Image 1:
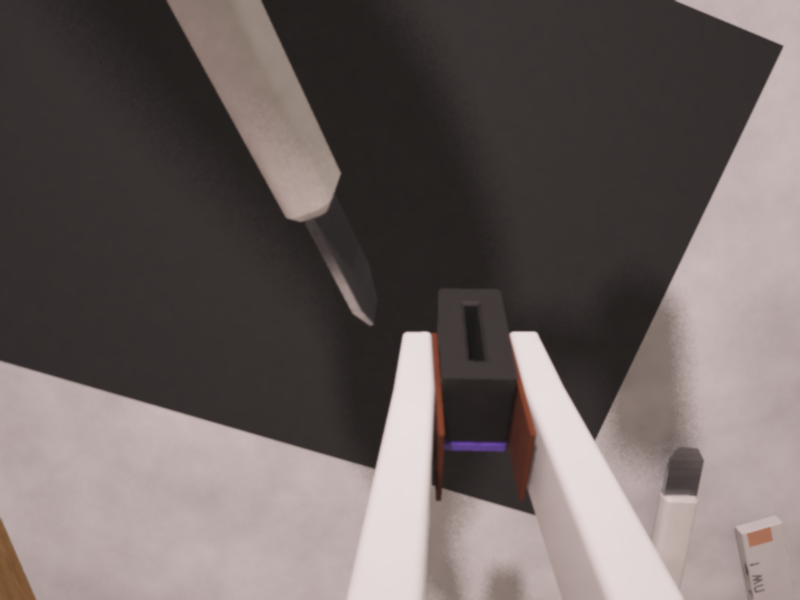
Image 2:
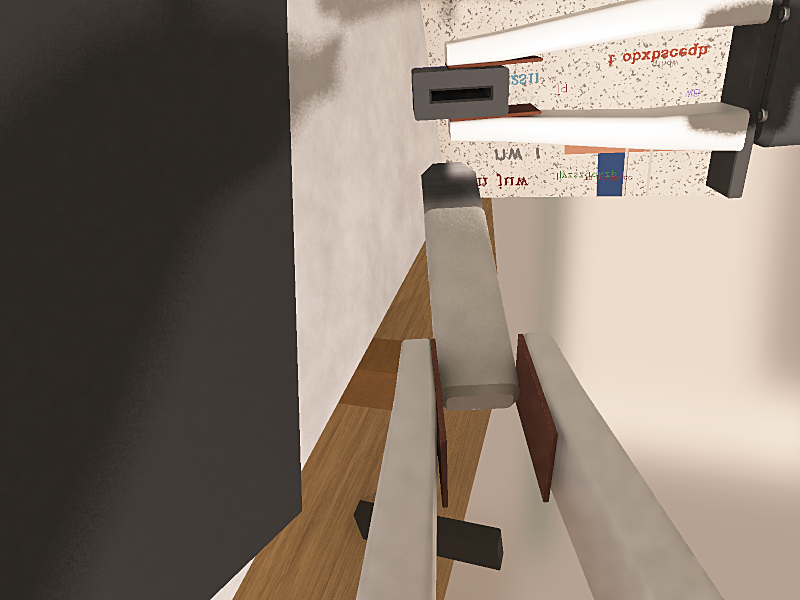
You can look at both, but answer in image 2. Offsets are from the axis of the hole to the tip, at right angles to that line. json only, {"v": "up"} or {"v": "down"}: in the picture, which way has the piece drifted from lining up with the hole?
{"v": "down"}

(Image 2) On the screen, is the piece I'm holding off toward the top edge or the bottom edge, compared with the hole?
bottom

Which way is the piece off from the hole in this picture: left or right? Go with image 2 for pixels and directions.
left

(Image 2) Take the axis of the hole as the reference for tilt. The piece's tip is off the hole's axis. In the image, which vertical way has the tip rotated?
Up

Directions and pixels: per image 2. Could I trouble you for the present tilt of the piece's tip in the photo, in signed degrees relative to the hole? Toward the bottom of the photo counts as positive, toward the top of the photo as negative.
-20.3°

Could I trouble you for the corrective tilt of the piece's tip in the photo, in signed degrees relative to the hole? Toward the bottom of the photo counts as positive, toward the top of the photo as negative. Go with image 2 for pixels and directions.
+20.3°
